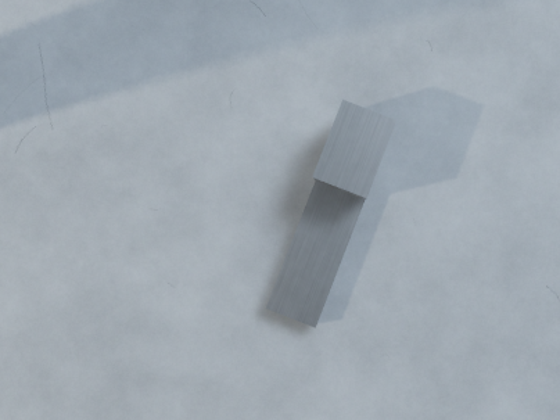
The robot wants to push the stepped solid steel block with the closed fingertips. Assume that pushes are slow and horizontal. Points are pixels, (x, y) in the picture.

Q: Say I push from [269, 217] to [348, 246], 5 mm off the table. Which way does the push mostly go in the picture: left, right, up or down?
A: right

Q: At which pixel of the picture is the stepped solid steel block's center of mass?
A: [340, 188]

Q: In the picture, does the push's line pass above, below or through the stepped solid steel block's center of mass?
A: Below it

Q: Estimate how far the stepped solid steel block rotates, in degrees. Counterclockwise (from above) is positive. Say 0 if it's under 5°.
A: 41
